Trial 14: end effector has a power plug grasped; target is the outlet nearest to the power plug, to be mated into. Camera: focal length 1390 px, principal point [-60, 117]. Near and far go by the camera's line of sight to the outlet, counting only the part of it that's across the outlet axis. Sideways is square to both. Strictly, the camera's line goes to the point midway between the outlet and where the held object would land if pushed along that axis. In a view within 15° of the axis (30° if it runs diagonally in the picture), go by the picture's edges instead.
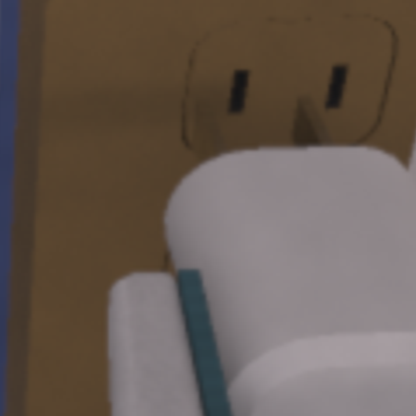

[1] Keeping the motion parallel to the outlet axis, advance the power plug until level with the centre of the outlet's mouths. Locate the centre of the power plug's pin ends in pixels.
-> [241, 97]

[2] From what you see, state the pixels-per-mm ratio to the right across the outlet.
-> 8.1

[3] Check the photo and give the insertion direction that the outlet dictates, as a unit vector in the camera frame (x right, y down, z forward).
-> [-0.08, -0.59, 0.80]

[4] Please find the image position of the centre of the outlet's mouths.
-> [287, 89]

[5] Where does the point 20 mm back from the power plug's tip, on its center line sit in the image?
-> [291, 218]

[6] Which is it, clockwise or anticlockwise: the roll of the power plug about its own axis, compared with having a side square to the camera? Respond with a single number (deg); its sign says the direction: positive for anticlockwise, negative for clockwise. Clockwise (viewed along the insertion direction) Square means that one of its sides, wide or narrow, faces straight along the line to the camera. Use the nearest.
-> -24.8

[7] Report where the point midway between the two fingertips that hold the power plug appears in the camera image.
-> [334, 295]

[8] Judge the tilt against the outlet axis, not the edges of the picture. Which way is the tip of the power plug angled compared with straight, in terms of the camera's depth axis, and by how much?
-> Away from the camera, 1.9°

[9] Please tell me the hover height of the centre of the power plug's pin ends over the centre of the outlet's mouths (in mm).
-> 4

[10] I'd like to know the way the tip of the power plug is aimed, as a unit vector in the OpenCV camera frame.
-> [-0.06, -0.57, 0.82]

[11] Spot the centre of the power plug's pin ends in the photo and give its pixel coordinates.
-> [249, 117]

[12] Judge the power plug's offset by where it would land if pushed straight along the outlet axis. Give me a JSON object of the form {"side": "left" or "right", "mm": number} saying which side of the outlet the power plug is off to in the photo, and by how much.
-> {"side": "left", "mm": 6}

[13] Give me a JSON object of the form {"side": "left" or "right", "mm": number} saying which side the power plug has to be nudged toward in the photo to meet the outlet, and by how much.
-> {"side": "right", "mm": 6}

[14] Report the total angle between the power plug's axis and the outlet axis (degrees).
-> 2.0
